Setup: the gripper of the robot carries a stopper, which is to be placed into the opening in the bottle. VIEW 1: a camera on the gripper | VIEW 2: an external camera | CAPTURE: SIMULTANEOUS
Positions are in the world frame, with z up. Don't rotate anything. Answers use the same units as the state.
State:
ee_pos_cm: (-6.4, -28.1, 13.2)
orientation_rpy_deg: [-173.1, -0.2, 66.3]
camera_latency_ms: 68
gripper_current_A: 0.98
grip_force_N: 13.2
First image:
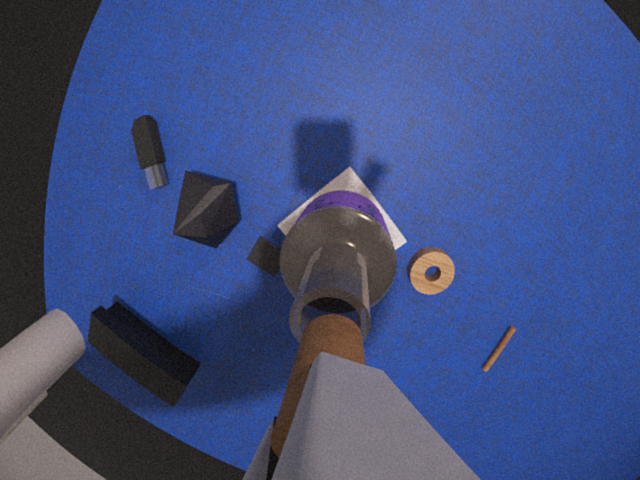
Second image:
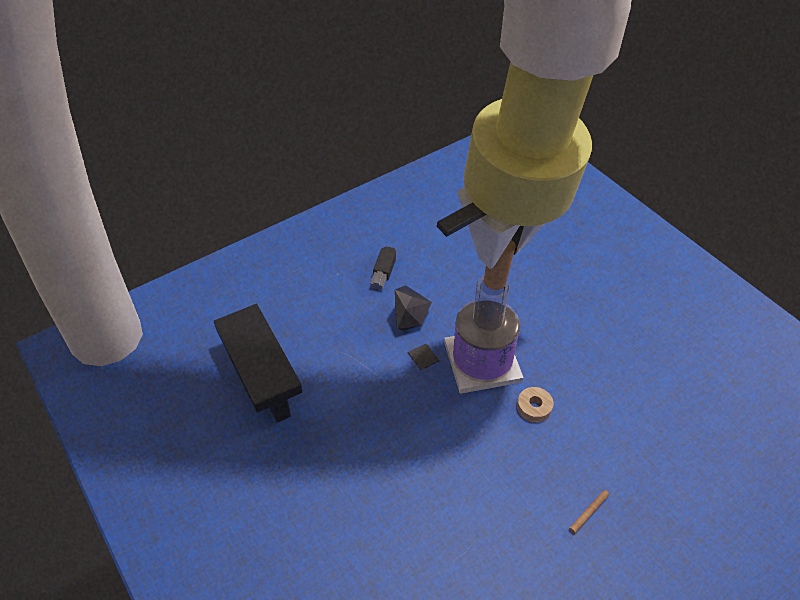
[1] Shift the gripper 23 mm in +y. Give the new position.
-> (-6.4, -25.8, 13.2)
